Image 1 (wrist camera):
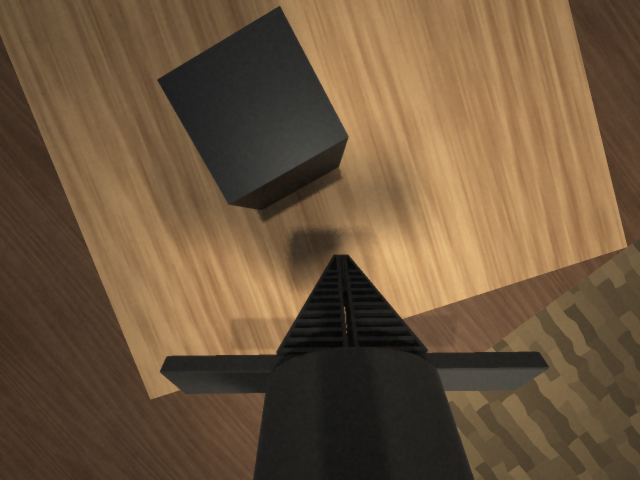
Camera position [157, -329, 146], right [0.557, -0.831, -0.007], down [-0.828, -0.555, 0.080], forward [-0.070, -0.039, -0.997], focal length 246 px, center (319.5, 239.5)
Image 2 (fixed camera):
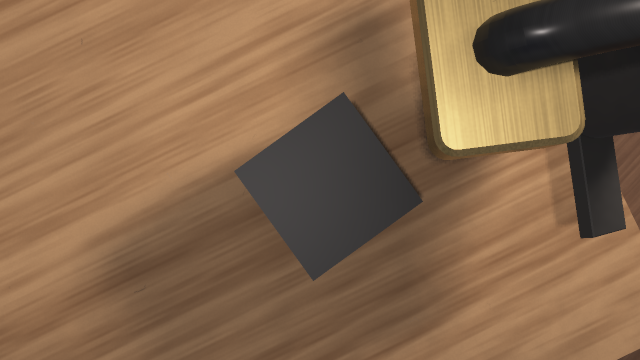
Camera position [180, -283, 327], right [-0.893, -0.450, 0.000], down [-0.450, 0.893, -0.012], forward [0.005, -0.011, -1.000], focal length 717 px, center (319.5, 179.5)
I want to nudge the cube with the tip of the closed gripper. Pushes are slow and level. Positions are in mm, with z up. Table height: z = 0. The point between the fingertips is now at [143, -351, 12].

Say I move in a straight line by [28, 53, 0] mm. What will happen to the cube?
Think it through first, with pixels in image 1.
The push goes from [340, 262] to [287, 165].
In image 1, it goes mostly up.
The center of mass is at [268, 133]. Projected to the push's height, it's at [274, 142].
The push's line passes through the center of mass.
Pushing up, through the center of mass, slides it with almost no turn.
Answer: It slides along with almost no turn.

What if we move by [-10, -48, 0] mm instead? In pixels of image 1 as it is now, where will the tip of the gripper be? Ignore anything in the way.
[400, 324]

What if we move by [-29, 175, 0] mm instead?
[39, 126]

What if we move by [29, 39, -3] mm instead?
[311, 179]
